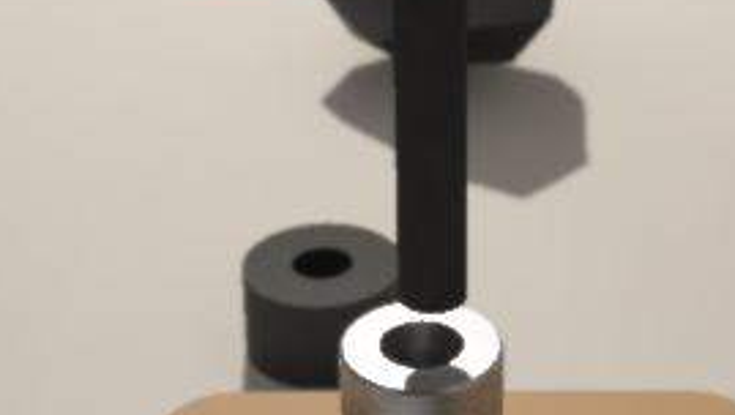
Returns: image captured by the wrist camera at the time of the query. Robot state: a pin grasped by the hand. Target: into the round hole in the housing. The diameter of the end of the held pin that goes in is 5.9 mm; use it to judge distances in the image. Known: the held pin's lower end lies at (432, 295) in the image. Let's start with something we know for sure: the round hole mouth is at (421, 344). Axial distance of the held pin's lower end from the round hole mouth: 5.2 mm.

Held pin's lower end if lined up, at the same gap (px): (420, 291)
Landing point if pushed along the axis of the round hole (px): (433, 348)
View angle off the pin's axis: 58°
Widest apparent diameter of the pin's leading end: 70 px
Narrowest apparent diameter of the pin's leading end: 37 px
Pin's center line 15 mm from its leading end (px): (431, 135)

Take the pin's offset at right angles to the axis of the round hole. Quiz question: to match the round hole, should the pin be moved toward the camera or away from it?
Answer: Away from it

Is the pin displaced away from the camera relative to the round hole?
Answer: No
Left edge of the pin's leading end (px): (397, 296)
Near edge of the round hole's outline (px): (421, 369)

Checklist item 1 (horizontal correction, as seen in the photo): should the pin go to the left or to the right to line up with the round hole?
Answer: Left

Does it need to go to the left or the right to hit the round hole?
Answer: left
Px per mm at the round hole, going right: 11.7
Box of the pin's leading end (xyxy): [397, 277, 467, 314]
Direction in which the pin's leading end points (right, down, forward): [0.00, 0.94, 0.34]
